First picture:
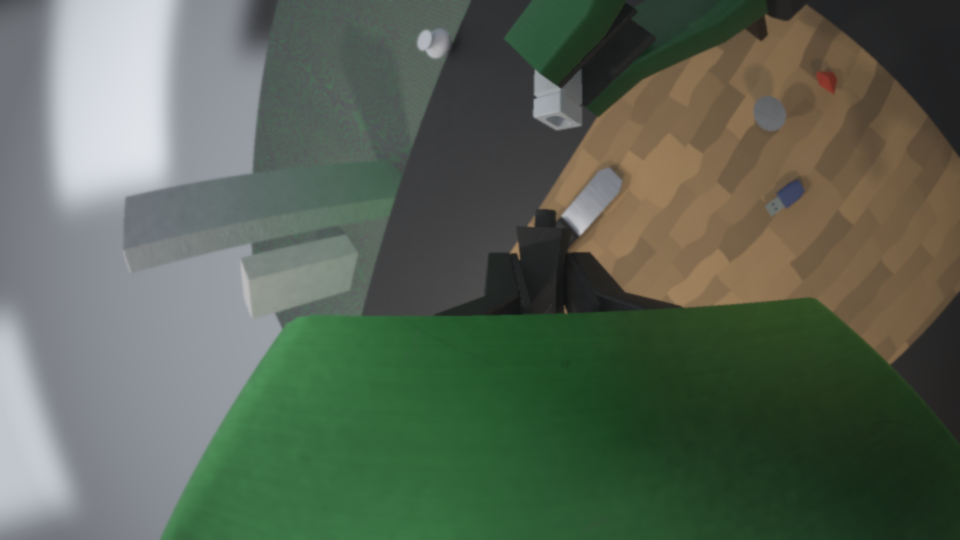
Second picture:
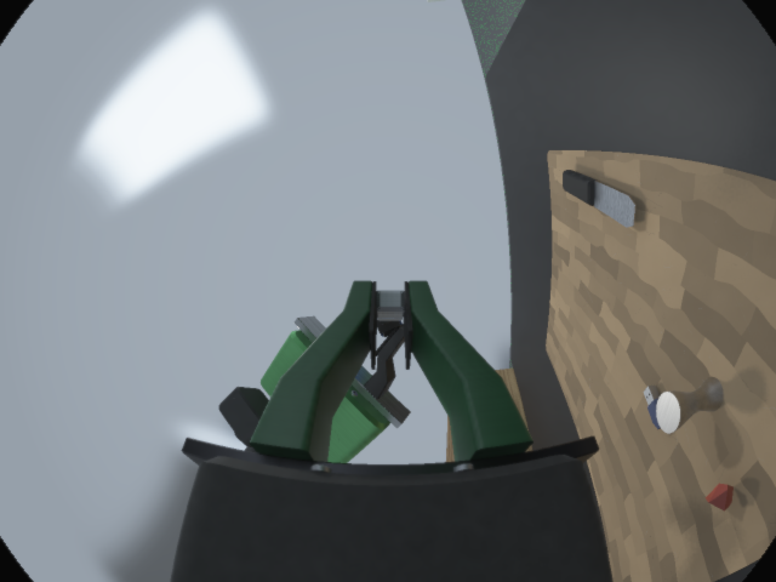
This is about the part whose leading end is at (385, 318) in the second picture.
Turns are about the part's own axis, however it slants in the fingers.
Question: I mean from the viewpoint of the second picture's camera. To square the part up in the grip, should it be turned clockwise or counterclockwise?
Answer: counterclockwise
